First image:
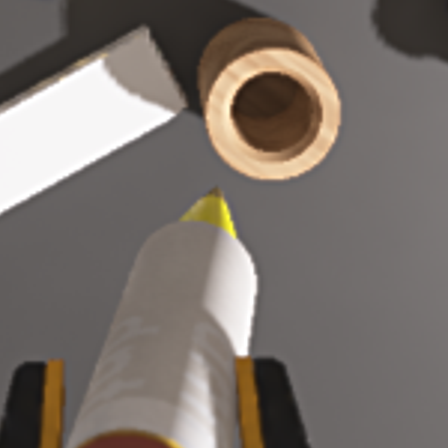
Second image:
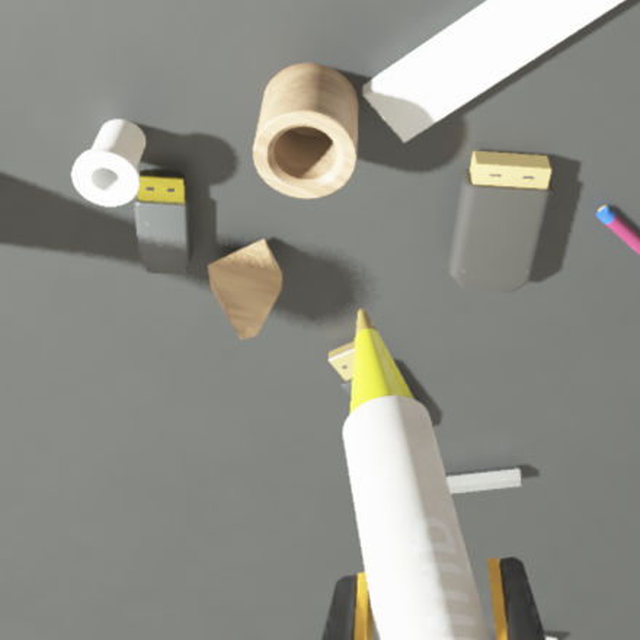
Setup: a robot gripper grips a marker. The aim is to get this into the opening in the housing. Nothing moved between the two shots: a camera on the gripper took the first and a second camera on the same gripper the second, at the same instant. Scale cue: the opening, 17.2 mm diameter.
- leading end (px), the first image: (216, 192)
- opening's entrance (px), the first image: (272, 114)
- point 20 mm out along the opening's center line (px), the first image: (283, 145)
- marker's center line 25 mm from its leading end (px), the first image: (200, 254)
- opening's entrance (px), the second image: (305, 156)
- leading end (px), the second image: (361, 311)
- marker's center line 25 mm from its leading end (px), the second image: (379, 394)
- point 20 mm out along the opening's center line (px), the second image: (300, 199)
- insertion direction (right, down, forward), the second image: [-0.03, -0.58, 0.82]
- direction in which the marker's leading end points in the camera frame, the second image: [-0.18, -0.55, 0.81]
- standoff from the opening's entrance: 58.6 mm
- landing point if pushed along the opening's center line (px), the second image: (363, 166)
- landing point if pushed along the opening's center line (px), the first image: (198, 90)
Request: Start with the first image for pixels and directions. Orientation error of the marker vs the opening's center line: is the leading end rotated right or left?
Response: right
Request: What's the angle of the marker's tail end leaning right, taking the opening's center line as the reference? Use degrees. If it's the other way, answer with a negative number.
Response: -8.4
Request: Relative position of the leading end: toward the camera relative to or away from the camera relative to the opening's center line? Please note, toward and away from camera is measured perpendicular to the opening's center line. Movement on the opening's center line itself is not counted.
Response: toward
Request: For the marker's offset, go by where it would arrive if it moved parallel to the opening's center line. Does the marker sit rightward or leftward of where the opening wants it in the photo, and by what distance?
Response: Leftward, 13.4 mm
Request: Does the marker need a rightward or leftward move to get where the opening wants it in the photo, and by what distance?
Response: Rightward, 13.4 mm
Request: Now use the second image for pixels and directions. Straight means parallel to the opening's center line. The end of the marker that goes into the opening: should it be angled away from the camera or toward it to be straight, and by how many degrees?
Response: Toward the camera, 1.9°
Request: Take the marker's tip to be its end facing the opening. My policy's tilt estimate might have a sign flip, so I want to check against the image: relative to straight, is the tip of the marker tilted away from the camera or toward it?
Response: The tip is tilted away from the camera.
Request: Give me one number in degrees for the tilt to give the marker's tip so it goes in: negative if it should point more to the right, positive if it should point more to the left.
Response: -8.5°
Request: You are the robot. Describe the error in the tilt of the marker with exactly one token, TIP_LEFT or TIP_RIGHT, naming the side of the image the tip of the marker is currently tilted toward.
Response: TIP_LEFT
